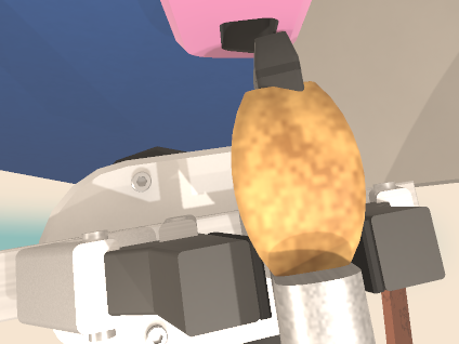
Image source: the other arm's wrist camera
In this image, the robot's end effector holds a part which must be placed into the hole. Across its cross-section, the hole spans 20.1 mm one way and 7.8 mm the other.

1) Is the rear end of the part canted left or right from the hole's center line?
right
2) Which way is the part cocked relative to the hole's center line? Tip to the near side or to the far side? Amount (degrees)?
0.6° to the near side
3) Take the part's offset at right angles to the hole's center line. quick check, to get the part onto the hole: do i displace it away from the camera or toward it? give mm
toward the camera, 2.3 mm
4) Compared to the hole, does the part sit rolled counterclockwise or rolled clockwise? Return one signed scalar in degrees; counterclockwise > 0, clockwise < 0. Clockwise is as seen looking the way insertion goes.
+1.1
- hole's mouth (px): [247, 37]
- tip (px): [268, 44]
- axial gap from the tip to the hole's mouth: 0.5 mm
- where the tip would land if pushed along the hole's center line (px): [268, 41]
